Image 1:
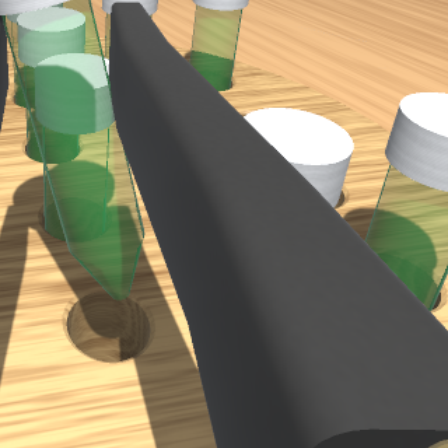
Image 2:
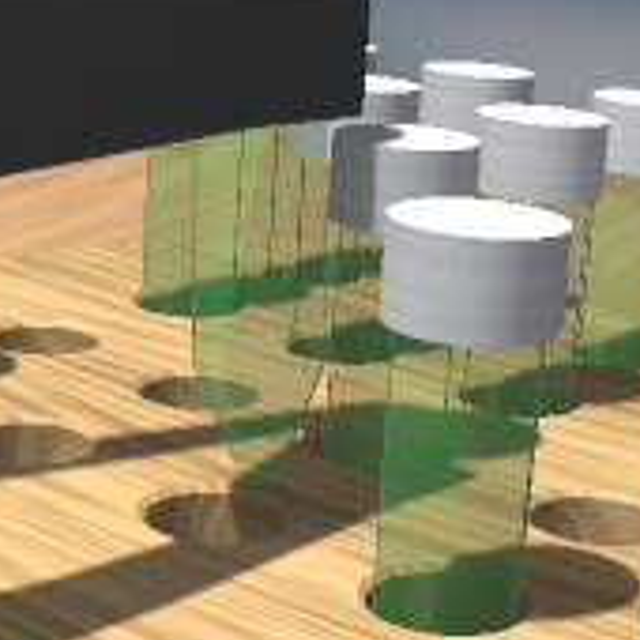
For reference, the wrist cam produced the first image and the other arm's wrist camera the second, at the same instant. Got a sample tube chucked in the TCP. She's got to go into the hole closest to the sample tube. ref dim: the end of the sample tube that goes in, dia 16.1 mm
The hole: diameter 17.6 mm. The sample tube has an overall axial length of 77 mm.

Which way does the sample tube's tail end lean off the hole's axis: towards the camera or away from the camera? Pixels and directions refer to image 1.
away

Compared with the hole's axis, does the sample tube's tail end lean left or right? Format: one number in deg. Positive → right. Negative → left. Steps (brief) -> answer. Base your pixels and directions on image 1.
Tip at x=120, y=293
50 mm back along its center line: x=64, y=78
If it were straight, that would be at x=133, y=86
The difference has a component of 71.4 px left
At about 5.61 px/mm, that's 71.4 / 5.61 = 12.7 mm
Its tail end leans asin(12.7 / 50) = 15° that way, so its tip points right
Answer: -15

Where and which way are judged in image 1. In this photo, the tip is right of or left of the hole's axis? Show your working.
Tip at x=120, y=293, hole at x=108, y=321
Gap along the axis ≈ 3.9 mm
Pushed straight in, it lands at x=119, y=306
Its miss has a component of 10.2 px right
Scale that way ≈ 4.74 px/mm
Offset = 10.2 / 4.74 = 2.2 mm
Answer: right

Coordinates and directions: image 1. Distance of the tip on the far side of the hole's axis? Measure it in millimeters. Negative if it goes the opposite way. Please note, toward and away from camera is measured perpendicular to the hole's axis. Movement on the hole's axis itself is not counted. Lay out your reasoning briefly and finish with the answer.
Image 1: tip at x=120, y=293, hole at x=108, y=321
Image 2: tip at x=258, y=483, hole at x=216, y=512
Let g be the gap along the axis, d the offset away from image 1's camera, and s the offset to the right in image 1
s ≈ 2.2 mm
In image 1 it looks 5.8 mm out along the axis: 0.64 g + 0.77 d - 0.01 s = 5.8
In image 2 it looks 3.7 mm out along the axis: 0.93 g + 0.19 d - 0.33 s = 3.7
Solving: g = 3.9 mm, d = 4.3 mm
Answer: +4.3

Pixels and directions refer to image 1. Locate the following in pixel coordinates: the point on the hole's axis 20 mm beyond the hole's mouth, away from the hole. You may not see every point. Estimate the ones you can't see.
x=112, y=250

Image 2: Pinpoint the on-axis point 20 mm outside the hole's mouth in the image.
x=224, y=354

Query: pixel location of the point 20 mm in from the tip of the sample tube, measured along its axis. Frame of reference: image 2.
x=259, y=316

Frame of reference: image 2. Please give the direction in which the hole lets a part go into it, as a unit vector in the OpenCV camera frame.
[-0.07, 0.97, 0.21]

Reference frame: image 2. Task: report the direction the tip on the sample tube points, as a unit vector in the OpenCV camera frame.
[-0.01, 1.00, -0.06]

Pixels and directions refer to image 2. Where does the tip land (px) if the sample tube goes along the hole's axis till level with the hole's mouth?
x=256, y=513

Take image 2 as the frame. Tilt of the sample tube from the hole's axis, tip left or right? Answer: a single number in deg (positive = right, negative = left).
+3

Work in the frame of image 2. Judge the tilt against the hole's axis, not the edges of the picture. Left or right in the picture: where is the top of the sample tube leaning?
Left

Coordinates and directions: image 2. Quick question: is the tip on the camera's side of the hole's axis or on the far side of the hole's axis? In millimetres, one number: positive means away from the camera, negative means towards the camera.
+0.4

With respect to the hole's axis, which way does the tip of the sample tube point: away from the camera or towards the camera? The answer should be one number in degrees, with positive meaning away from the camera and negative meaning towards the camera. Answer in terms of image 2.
-16
